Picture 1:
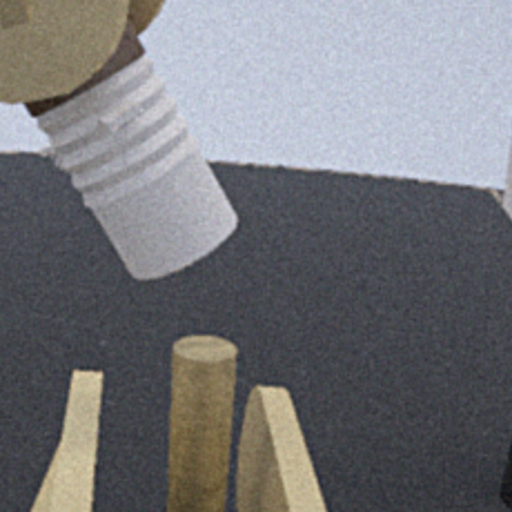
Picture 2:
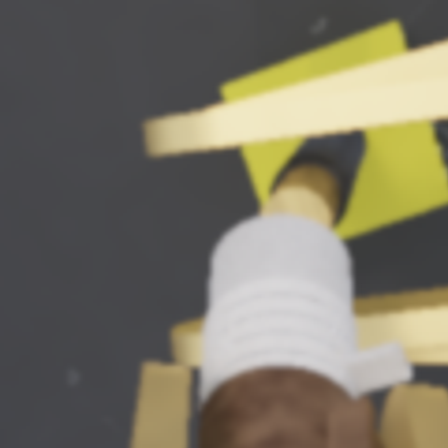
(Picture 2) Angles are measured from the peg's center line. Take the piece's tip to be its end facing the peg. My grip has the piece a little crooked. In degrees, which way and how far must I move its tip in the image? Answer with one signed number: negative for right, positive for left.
-4°
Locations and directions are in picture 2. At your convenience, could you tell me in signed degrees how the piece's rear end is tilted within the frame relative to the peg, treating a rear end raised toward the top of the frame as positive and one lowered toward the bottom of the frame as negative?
-30°
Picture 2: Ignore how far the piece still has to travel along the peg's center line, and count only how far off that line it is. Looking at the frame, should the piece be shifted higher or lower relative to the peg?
Higher
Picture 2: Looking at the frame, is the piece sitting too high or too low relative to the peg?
Too low
